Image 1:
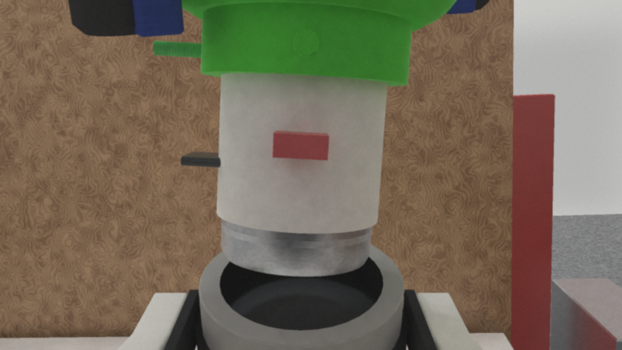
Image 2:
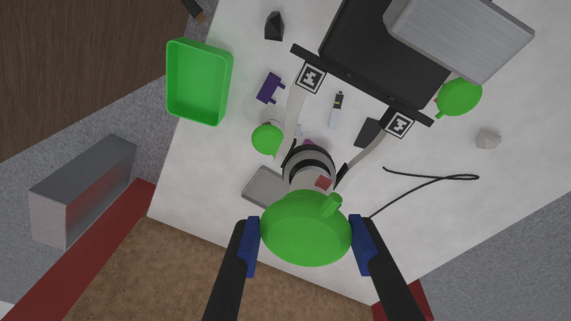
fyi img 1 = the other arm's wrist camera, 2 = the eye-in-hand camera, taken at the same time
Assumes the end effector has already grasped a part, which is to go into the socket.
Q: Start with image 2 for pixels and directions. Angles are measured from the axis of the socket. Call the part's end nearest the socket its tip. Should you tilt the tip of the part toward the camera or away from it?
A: away

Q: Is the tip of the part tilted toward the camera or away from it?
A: toward

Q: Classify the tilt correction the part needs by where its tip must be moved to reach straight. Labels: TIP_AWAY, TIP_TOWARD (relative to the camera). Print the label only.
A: TIP_AWAY

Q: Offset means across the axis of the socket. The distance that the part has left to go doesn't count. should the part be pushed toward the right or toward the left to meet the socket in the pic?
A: toward the left

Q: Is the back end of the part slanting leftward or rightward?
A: It slants leftward.

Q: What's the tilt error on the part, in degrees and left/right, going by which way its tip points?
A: 12° right
